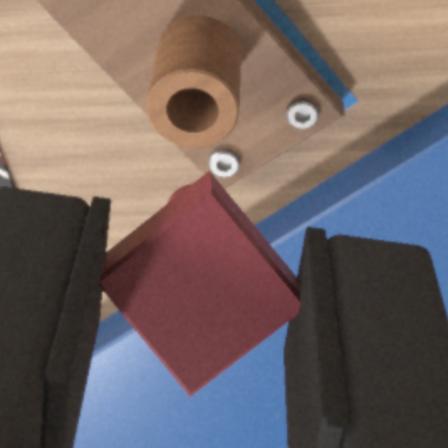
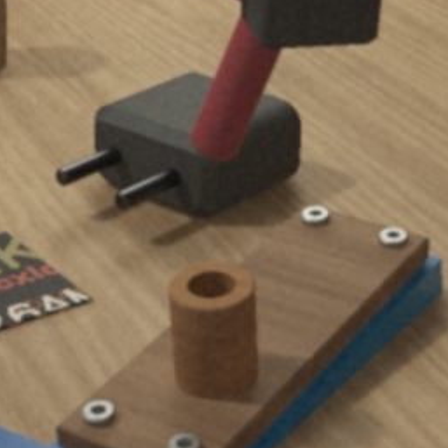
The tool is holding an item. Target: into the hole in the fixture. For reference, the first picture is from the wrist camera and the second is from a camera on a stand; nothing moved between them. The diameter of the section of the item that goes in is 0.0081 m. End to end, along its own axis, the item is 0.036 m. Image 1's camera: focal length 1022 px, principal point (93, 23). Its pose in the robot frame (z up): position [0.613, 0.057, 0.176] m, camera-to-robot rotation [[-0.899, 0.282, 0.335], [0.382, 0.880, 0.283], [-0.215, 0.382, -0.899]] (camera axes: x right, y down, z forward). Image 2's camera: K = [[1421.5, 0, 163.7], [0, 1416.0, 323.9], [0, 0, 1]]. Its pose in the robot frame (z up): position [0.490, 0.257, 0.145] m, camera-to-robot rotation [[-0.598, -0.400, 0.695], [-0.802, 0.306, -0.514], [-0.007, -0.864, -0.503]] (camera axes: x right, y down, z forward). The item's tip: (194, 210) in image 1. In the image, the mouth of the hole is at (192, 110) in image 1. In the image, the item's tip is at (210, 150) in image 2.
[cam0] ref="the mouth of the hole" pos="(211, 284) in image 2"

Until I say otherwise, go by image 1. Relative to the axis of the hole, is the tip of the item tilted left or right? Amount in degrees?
Left, 2 deg
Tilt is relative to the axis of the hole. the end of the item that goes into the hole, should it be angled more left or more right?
right
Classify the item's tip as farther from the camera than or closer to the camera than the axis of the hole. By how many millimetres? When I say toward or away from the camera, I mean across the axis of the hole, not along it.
Closer, 1 mm
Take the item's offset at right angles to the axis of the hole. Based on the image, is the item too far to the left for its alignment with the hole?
No
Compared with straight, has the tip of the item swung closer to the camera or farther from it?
farther
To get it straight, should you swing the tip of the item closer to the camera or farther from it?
closer
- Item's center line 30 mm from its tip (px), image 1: (199, 277)
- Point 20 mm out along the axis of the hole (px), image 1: (183, 183)
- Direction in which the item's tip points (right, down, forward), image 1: [0.08, -0.06, 0.99]
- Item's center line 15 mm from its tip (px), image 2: (245, 68)
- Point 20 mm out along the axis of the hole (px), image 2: (205, 183)
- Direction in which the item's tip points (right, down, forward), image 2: [-0.35, 0.79, 0.51]
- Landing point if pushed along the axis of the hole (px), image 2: (218, 289)
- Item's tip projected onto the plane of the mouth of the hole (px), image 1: (204, 107)
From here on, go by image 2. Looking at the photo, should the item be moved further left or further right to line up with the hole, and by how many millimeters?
Further left, 1 mm
